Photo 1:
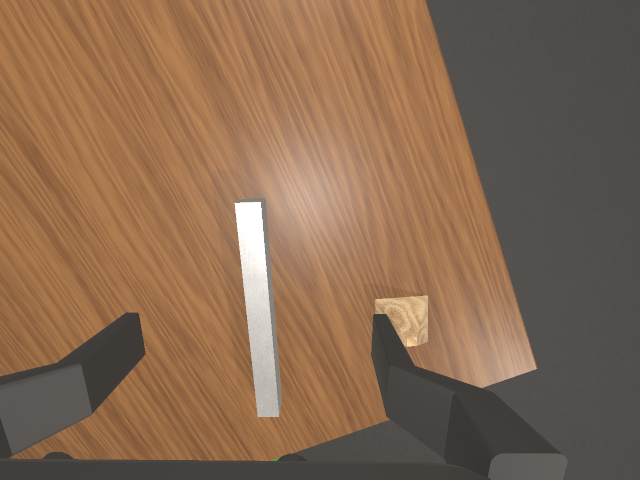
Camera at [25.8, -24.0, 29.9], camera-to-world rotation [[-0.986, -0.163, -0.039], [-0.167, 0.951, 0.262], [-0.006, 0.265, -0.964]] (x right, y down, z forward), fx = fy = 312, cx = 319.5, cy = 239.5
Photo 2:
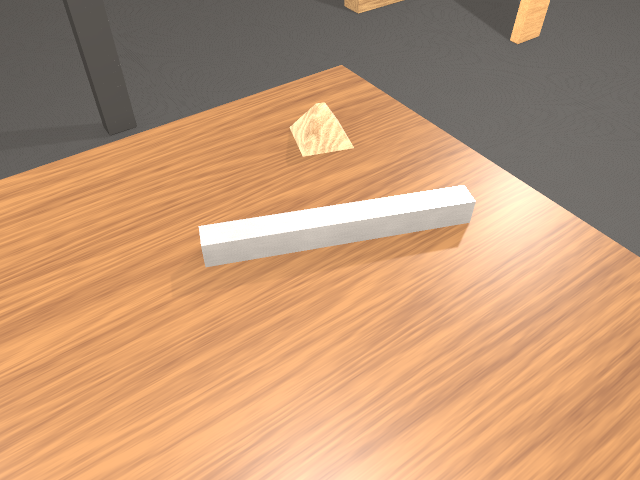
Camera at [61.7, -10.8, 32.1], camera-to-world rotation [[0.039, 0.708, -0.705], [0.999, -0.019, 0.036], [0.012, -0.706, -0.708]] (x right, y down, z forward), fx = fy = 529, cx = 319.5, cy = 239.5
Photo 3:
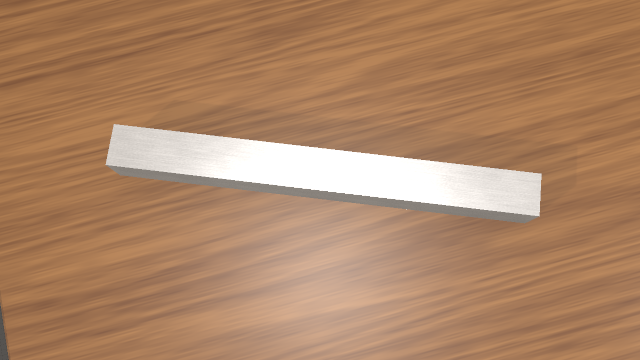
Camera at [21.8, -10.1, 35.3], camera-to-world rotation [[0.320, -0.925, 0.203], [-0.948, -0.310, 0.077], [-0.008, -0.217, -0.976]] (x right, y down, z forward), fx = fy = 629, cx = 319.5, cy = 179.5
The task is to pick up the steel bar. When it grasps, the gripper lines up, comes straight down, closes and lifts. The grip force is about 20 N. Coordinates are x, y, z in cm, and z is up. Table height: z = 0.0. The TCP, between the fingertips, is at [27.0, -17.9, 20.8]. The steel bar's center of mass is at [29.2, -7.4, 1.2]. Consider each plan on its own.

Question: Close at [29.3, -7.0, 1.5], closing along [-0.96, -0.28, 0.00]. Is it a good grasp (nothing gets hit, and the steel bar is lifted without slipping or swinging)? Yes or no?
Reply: Yes

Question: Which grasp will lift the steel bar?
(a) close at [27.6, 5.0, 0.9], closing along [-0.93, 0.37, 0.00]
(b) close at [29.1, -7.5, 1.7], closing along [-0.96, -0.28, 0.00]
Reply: (b)

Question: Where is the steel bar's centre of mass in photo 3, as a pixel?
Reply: [322, 174]
